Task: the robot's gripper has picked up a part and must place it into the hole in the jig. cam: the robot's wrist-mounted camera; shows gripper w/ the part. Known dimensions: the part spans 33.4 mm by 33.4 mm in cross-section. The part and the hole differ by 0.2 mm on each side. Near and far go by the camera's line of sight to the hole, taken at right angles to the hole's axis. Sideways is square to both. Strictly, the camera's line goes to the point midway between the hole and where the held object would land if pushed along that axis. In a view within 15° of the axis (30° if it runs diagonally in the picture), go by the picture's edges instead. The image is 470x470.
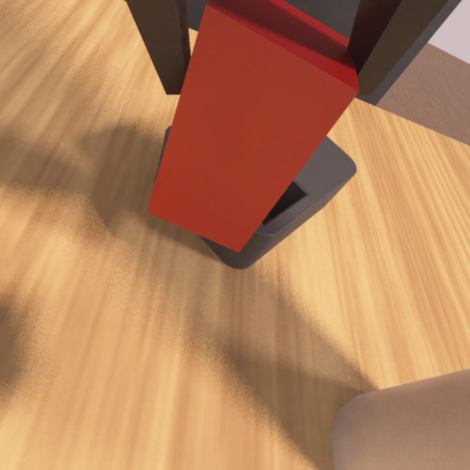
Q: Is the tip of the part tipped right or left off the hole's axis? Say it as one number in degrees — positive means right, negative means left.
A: -1

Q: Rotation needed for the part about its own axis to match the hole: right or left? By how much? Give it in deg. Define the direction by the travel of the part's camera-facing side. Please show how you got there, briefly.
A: Across its tip, its midline runs from (164, 181) to (247, 219)
Matched to the hole, that would run from (178, 170) to (237, 232)
So it's rolled about 31° right
So: left, 31°

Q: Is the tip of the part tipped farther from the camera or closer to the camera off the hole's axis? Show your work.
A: If it were straight, the part would be seen about 42° from end-on
It's seen about 46° from end-on
Its upper end leans 46 - 42 = 4° farther from the camera, so its tip points closer to the camera
So: closer

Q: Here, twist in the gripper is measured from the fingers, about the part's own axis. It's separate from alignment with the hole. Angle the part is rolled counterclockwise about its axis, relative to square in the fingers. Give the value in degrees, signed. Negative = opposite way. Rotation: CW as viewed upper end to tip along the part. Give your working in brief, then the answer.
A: Across its tip, its midline runs from (164, 181) to (247, 219)
Square in the fingers, that would run from (162, 188) to (248, 211)
So it's rolled about 14° clockwise
So: -14

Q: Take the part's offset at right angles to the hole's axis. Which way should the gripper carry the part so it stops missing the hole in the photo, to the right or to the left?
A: It should carry it to the right.

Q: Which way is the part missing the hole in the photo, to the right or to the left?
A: It's missing it to the left.

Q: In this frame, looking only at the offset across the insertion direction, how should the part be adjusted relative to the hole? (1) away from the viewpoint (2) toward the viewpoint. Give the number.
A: 1

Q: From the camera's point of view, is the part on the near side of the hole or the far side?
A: The near side.

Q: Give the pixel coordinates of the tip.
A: (207, 200)

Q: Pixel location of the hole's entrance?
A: (261, 180)

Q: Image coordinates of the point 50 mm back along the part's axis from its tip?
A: (270, 71)

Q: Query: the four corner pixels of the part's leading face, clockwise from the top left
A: (179, 155), (254, 191), (239, 252), (146, 212)

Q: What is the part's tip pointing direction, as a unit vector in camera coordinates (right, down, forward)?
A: [-0.38, 0.57, 0.73]

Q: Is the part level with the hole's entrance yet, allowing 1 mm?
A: no

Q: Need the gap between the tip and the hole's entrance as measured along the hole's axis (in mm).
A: 4.7 mm

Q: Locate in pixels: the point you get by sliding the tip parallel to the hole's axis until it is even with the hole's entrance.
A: (203, 208)

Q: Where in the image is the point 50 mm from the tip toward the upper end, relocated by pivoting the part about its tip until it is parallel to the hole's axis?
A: (264, 75)
